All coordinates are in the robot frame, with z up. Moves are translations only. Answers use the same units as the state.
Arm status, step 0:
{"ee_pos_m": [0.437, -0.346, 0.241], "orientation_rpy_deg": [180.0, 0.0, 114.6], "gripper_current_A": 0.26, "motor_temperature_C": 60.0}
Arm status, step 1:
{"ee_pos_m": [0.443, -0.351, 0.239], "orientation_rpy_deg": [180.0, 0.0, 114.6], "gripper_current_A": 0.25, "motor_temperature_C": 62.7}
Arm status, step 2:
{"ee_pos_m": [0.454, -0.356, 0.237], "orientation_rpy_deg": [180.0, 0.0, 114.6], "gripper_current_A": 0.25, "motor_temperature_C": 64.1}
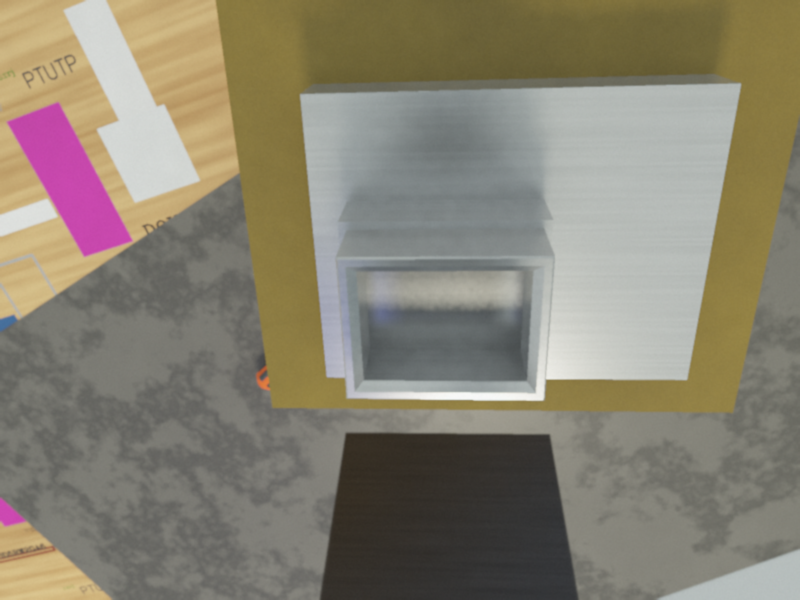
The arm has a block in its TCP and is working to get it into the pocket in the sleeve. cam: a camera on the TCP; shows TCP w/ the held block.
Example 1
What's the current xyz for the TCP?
[0.454, -0.356, 0.237]

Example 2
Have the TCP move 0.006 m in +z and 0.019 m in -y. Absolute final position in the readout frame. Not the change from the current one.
[0.454, -0.375, 0.243]

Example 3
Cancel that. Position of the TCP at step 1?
[0.443, -0.351, 0.239]

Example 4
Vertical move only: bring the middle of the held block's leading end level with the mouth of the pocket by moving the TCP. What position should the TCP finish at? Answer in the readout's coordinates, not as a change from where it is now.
[0.454, -0.356, 0.209]
